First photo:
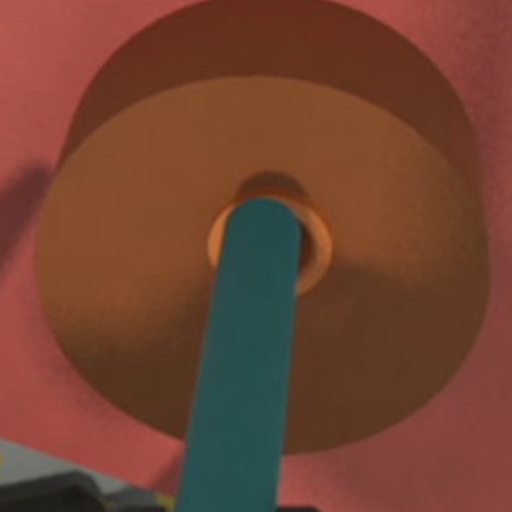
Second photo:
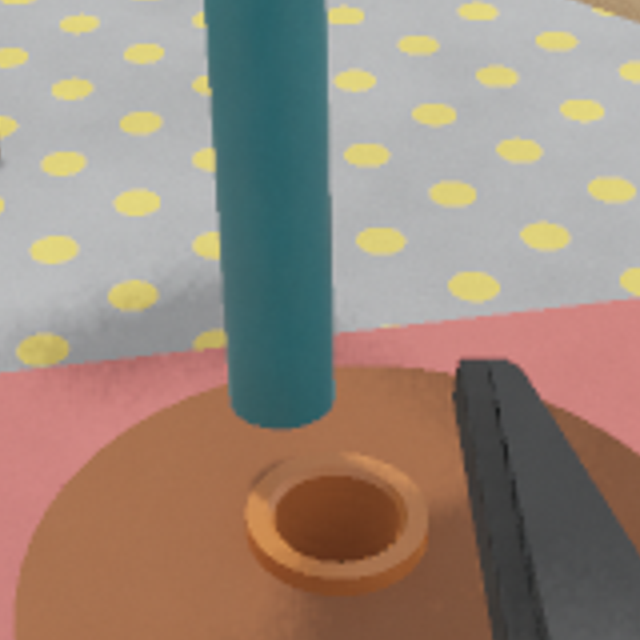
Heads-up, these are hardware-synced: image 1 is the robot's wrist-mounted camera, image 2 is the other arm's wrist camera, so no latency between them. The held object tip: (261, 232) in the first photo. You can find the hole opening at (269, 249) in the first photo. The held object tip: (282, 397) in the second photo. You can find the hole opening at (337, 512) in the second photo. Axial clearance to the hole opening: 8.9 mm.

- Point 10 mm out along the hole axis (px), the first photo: (265, 290)
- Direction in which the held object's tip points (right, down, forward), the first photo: [0.09, -0.64, 0.77]
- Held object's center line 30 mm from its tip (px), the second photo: (270, 122)
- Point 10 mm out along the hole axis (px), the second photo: (339, 435)
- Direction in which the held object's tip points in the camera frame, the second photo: [0.07, 0.83, 0.55]
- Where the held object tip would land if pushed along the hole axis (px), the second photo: (282, 464)
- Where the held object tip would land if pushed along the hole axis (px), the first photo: (265, 196)
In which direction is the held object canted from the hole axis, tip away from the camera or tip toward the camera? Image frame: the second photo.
Toward
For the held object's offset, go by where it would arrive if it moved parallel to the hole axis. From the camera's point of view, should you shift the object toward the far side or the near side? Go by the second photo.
The near side
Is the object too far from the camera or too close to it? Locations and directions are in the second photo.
Too far from the camera, by 6.8 mm.
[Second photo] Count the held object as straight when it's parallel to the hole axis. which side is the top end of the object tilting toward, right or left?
left
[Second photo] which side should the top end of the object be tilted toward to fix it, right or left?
right
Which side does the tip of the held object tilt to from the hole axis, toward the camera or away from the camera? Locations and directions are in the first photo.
Away
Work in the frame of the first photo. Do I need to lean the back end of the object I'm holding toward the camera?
No.
